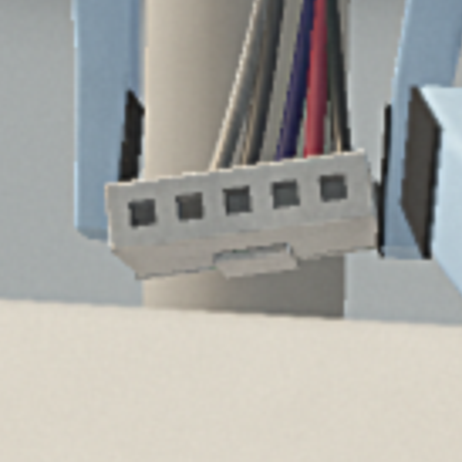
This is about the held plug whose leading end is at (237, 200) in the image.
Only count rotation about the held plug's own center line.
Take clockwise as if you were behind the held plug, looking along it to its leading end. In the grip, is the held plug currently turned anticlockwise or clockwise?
Clockwise
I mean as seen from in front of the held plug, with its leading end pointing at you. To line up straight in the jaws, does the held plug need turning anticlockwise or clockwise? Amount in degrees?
Clockwise, 11.1°
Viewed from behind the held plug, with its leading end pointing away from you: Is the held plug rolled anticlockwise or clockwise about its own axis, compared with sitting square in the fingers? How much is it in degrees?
Clockwise, 11.1°
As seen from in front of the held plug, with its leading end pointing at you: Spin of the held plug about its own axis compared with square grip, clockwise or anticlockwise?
Anticlockwise
